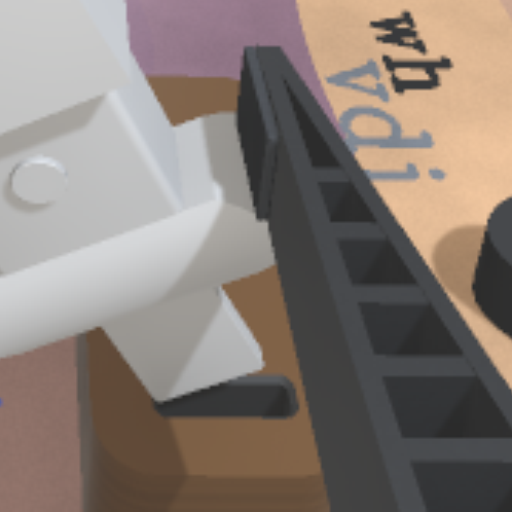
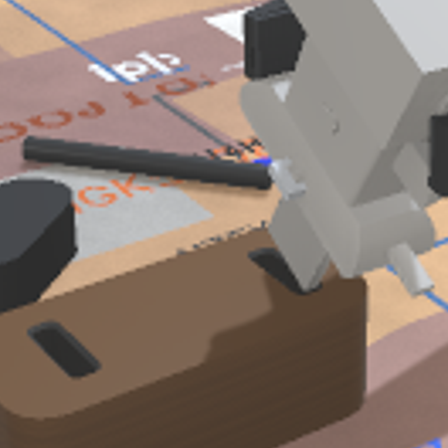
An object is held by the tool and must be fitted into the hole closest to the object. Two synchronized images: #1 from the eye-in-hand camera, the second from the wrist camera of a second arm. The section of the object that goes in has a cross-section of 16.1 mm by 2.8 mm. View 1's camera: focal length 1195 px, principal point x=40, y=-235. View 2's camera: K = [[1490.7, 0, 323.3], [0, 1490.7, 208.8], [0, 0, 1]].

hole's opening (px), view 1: x=224, y=395
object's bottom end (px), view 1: x=209, y=377
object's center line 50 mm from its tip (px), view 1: x=39, y=129
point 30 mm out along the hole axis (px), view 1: x=245, y=238
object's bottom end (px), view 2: x=291, y=258
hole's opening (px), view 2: x=284, y=270
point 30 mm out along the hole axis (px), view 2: x=283, y=135
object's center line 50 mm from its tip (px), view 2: x=368, y=98
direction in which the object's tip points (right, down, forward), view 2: [-0.28, 0.58, 0.77]
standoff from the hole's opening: 4 mm
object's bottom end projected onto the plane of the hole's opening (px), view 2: x=291, y=275
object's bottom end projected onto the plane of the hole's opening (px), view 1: x=207, y=396
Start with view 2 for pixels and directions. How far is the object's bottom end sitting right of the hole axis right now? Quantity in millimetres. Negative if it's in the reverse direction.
+1
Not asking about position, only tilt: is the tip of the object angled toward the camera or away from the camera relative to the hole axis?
away
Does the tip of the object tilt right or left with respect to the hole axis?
left
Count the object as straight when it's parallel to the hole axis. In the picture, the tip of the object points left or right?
left
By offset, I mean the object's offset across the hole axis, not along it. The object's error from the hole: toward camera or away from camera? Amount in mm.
Toward camera, 2 mm.
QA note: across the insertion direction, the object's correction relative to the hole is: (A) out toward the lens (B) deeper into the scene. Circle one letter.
B
